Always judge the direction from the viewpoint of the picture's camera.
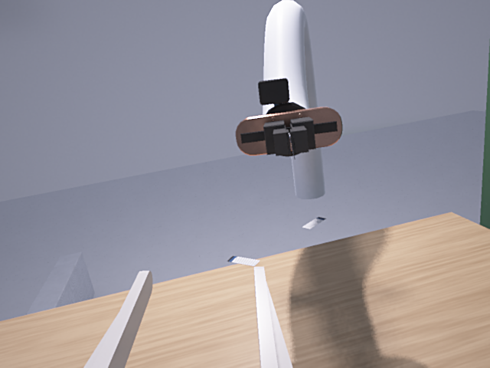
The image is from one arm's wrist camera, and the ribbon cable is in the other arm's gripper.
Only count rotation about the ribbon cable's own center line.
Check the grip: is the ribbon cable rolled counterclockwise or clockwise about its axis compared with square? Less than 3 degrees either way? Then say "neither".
counterclockwise
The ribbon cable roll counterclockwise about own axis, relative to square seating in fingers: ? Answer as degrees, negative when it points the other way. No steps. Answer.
5
